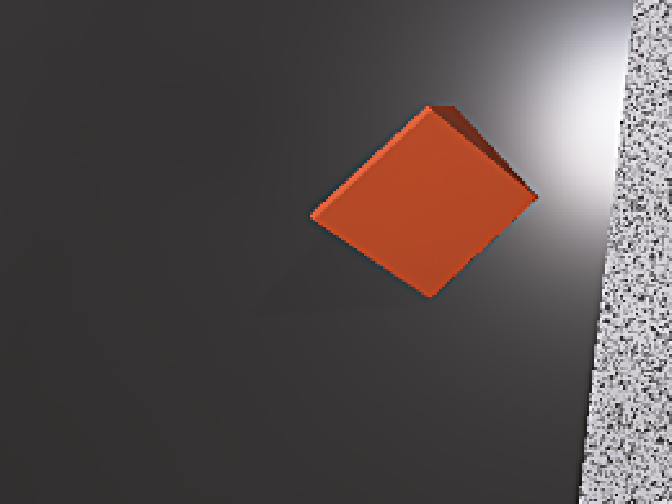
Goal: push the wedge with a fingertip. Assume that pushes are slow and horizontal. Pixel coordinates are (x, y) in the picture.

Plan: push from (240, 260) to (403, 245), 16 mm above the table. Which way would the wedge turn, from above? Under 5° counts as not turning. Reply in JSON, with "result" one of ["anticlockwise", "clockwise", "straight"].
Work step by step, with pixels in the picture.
In the picture, it goes mostly right.
The center of mass is at (421, 190).
The push's line passes below the center of mass.
Pushing right, below the center of mass, turns it counterclockwise.
Answer: {"result": "anticlockwise"}
